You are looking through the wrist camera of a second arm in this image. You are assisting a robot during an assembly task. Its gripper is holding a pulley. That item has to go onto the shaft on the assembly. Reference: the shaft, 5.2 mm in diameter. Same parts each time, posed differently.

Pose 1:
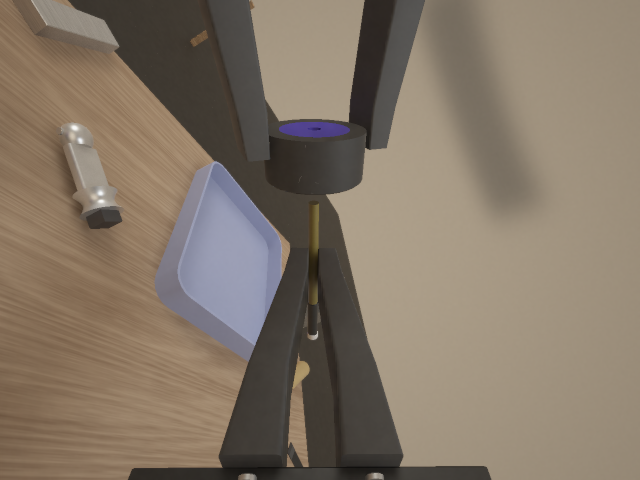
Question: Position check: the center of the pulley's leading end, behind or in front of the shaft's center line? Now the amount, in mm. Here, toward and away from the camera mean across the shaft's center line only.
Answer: 0 mm
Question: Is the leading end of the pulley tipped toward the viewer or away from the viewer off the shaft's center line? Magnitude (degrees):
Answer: 0°
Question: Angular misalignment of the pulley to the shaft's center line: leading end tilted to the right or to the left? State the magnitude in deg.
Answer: 0°
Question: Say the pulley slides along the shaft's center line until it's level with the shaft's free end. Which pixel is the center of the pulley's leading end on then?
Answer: [313, 202]
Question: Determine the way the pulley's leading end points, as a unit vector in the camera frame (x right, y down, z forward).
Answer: [-0.02, 0.86, 0.51]

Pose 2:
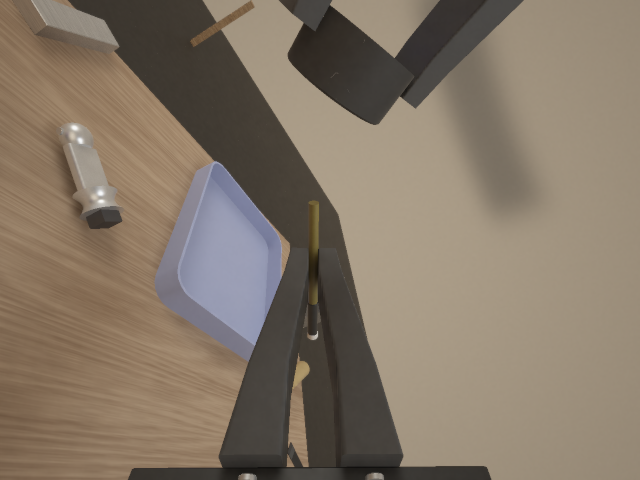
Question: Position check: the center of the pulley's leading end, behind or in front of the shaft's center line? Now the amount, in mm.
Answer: in front, 1 mm
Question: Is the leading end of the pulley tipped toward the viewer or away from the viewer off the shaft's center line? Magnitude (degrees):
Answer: away, 4°
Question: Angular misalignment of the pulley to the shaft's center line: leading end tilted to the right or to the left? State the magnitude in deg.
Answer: left, 33°
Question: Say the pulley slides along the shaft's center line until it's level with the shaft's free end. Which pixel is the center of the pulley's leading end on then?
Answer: [330, 204]
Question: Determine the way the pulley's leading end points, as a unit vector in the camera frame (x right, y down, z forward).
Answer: [-0.56, 0.68, 0.48]

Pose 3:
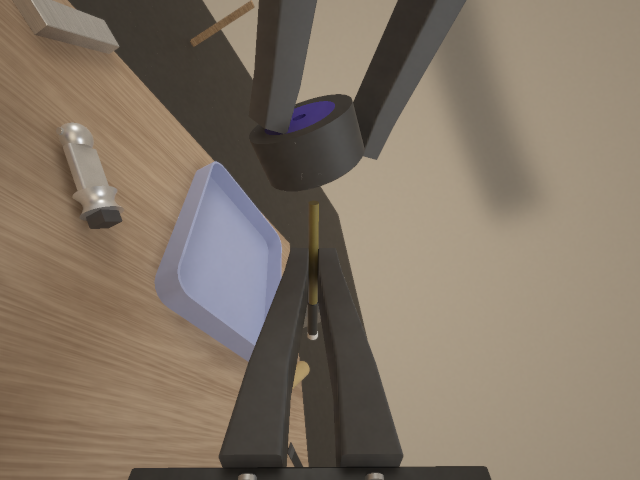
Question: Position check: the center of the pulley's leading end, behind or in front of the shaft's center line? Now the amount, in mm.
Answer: in front, 2 mm
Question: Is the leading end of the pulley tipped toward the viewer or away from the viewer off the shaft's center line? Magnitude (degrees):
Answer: away, 7°
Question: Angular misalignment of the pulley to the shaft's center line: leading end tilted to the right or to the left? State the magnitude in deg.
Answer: right, 19°
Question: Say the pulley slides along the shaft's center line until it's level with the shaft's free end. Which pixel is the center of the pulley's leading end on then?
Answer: [315, 204]
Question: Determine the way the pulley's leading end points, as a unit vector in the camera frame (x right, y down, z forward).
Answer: [0.31, 0.74, 0.59]

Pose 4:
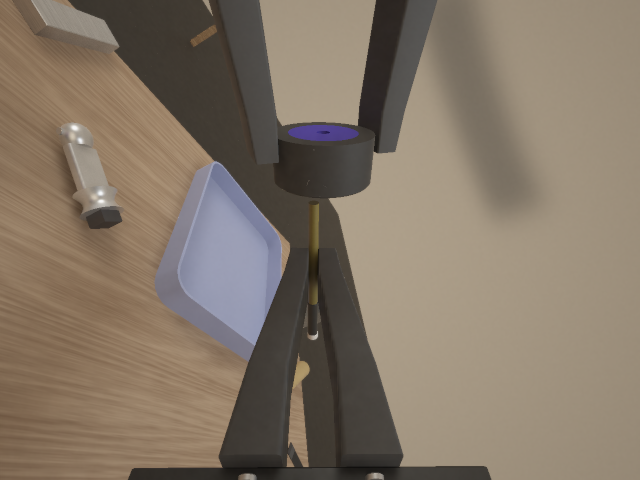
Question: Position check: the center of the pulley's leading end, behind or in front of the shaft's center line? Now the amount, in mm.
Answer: 0 mm
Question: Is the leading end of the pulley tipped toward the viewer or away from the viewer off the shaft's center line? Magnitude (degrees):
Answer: 0°
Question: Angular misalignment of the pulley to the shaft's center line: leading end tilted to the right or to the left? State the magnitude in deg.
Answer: 0°
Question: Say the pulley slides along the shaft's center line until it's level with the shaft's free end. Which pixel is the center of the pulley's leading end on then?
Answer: [321, 202]
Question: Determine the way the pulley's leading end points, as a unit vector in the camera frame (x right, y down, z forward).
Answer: [-0.02, 0.86, 0.51]

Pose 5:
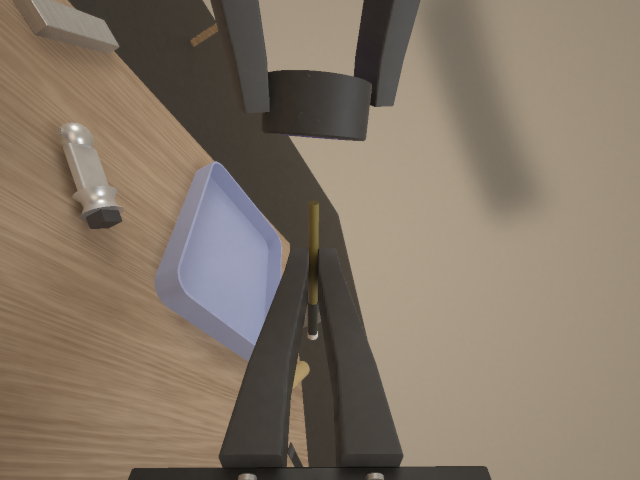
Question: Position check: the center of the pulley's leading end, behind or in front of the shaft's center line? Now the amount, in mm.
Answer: in front, 1 mm
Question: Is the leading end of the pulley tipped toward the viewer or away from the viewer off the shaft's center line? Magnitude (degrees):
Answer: toward, 14°
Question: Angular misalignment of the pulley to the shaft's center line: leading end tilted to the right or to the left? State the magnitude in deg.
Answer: left, 4°
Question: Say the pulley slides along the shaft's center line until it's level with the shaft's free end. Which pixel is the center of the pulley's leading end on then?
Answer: [313, 203]
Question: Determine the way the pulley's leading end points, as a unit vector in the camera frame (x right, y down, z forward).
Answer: [-0.08, 0.95, 0.29]

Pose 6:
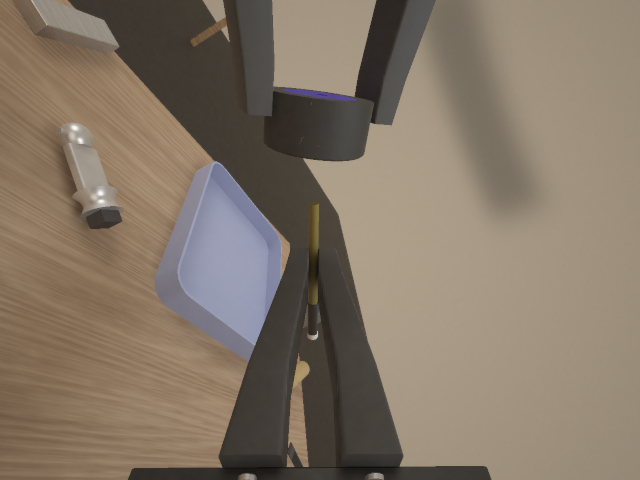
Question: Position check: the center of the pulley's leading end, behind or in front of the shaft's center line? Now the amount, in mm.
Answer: 0 mm
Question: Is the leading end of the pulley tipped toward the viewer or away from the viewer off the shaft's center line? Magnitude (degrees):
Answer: toward, 3°
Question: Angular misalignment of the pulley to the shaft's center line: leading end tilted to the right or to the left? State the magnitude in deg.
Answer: left, 6°
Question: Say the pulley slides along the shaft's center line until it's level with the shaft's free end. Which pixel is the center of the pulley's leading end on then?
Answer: [313, 202]
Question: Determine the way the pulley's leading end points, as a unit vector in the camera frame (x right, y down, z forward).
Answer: [-0.13, 0.87, 0.47]

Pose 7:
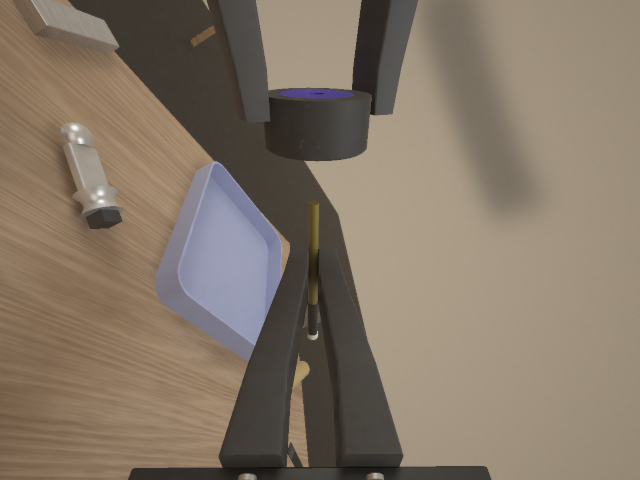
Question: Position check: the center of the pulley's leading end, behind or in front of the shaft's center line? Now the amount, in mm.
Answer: behind, 1 mm
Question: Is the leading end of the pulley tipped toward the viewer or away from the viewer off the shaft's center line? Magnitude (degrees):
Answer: 0°
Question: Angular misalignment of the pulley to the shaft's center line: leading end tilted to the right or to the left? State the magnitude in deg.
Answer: 0°
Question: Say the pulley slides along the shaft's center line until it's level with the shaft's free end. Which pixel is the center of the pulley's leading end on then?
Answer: [315, 202]
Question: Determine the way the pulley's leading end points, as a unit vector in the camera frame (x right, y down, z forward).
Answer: [-0.02, 0.86, 0.51]

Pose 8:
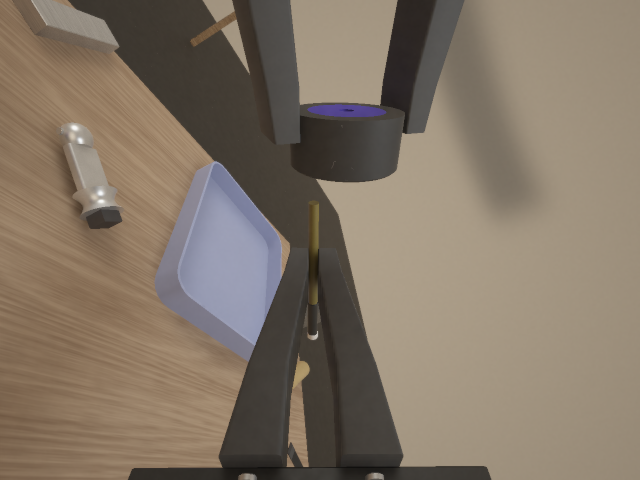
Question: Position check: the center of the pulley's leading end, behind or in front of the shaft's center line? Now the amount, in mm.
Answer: in front, 10 mm
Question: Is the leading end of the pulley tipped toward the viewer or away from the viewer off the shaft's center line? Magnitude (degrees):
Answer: toward, 1°
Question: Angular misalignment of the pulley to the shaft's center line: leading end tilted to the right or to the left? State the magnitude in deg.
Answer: 0°
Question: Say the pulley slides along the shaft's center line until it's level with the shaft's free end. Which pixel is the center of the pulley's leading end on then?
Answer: [340, 212]
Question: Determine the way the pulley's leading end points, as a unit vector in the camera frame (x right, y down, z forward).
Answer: [-0.02, 0.86, 0.50]
